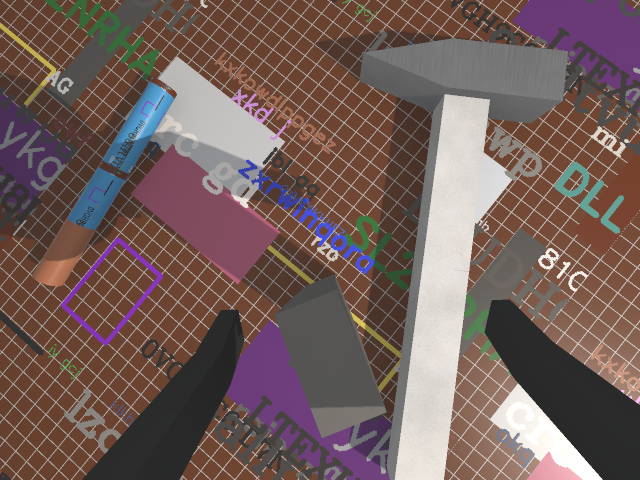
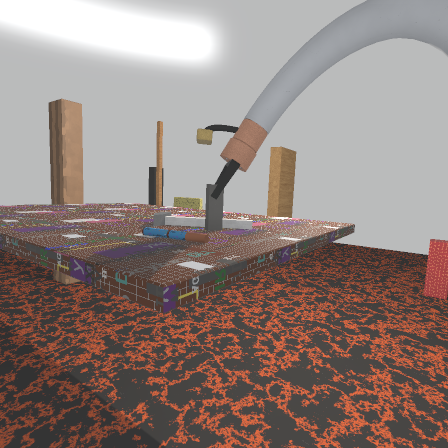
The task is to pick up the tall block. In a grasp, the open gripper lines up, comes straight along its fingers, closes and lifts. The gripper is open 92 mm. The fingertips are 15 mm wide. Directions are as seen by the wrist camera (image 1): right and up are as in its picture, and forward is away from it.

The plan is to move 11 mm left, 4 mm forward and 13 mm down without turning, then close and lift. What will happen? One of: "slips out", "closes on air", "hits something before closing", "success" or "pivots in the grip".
success

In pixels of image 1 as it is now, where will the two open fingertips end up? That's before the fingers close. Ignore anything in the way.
[215, 355] and [452, 348]

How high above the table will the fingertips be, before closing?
72 mm
